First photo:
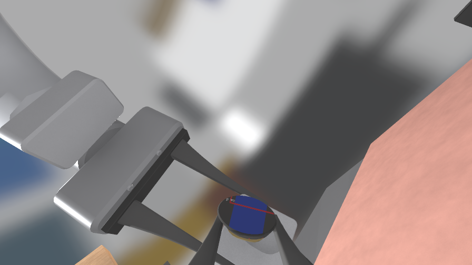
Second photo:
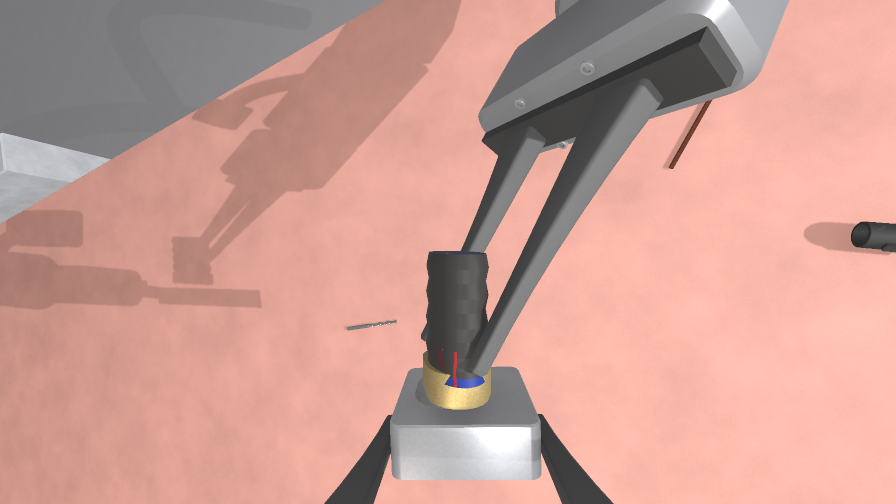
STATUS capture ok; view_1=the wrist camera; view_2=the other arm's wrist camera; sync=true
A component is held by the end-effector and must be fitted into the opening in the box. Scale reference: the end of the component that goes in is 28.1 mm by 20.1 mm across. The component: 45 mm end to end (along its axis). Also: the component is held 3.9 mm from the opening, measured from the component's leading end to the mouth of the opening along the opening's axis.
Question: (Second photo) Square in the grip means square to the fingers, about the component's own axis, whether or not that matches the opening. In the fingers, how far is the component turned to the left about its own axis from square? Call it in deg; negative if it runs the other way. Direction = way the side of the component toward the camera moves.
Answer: 14.6
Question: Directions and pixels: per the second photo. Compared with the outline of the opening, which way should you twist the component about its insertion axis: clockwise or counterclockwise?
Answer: Twist it clockwise.
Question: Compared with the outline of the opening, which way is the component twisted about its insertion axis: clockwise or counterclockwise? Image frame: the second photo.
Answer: It's twisted counterclockwise.
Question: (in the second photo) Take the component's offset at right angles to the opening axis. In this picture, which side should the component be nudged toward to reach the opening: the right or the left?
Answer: It should be nudged toward the left.
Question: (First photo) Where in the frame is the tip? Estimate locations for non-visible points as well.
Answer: (247, 224)
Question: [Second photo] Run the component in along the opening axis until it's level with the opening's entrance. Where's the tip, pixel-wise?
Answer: (455, 402)
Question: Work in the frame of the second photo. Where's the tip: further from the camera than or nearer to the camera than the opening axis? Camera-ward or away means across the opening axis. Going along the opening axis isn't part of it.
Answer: Nearer
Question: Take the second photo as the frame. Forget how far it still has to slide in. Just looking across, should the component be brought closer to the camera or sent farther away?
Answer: farther away
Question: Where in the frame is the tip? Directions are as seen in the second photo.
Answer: (455, 390)
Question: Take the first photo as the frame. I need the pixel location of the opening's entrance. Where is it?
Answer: (262, 230)
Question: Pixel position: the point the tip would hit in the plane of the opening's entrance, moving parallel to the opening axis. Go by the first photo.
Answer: (247, 225)
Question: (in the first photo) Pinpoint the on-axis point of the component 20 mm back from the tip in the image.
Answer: (246, 220)
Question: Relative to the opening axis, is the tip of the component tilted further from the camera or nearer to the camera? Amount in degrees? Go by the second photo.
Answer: 0.9° nearer
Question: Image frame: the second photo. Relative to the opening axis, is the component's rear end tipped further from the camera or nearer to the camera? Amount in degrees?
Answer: 0.9° further
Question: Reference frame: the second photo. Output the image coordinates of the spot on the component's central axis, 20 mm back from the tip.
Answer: (455, 329)
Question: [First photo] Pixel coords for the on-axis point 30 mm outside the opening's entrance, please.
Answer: (266, 223)
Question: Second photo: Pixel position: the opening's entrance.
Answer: (450, 387)
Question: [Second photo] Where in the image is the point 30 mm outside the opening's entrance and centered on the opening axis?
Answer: (447, 303)
